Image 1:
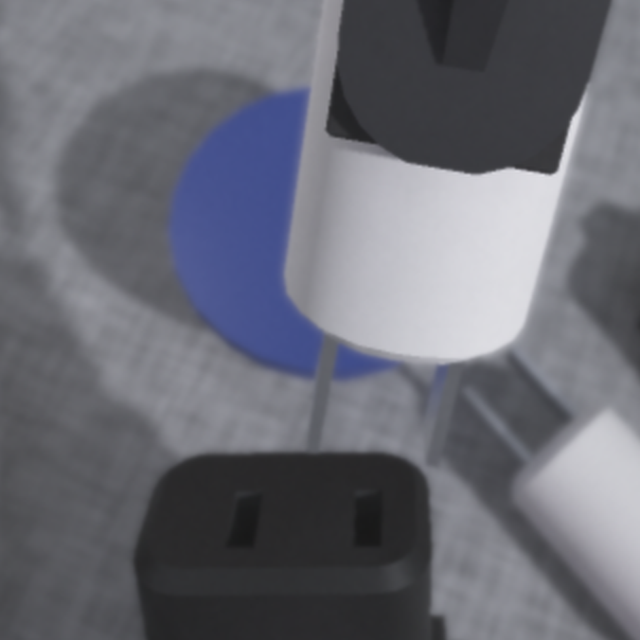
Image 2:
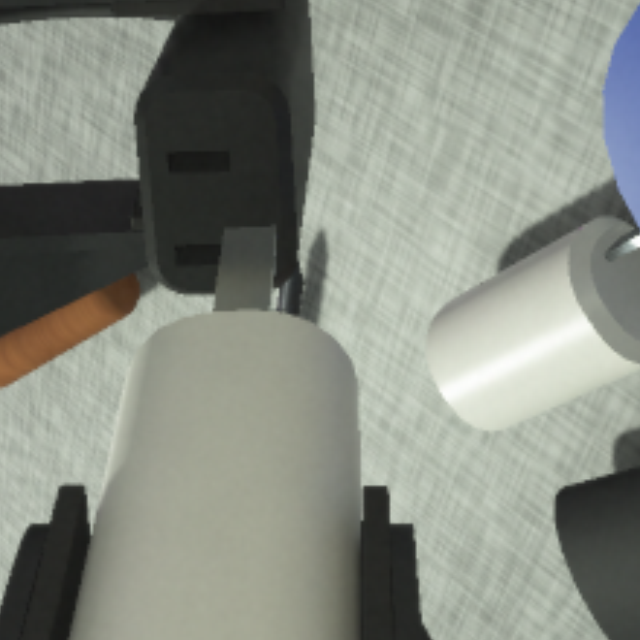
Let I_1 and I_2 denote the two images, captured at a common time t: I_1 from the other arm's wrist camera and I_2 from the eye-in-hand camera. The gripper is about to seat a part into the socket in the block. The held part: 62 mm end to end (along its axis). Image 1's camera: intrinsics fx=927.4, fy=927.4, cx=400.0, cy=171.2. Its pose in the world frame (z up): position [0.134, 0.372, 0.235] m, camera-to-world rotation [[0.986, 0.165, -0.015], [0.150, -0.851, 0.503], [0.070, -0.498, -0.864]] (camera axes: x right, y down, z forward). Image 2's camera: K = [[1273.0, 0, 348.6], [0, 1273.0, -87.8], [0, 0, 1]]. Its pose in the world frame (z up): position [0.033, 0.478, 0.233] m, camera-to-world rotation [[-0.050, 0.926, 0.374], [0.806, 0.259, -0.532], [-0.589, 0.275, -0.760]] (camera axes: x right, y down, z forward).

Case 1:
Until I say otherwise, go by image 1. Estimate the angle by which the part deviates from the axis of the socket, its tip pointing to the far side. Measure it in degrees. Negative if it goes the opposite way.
0
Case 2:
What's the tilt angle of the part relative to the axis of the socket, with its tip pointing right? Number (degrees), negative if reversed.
-10
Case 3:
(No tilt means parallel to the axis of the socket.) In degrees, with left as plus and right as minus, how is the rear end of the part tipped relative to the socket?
-10°
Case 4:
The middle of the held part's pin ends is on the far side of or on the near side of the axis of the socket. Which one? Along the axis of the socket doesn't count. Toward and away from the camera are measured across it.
far side
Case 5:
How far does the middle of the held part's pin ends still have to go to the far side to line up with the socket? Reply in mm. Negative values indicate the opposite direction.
-6.2
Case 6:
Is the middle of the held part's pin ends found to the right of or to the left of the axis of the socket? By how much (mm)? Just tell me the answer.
7.1 mm right
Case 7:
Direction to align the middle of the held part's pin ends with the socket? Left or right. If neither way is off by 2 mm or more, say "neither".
left
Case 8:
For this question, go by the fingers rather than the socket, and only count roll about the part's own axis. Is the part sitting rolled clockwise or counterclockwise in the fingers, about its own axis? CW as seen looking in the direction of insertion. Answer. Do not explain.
counterclockwise
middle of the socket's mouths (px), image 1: (306, 518)
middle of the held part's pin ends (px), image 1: (371, 442)
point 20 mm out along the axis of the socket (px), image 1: (297, 359)
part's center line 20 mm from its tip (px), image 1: (404, 285)
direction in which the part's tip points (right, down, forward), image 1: [-0.17, 0.90, 0.40]
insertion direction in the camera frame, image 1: [0.00, 0.91, 0.42]
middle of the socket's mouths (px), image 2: (202, 209)
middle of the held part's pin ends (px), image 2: (255, 272)
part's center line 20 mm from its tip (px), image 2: (243, 393)
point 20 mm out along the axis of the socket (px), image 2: (177, 293)
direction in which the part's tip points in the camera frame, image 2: [0.00, -0.40, 0.92]
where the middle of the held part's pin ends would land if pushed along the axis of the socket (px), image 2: (258, 255)
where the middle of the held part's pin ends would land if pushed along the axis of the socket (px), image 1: (372, 471)
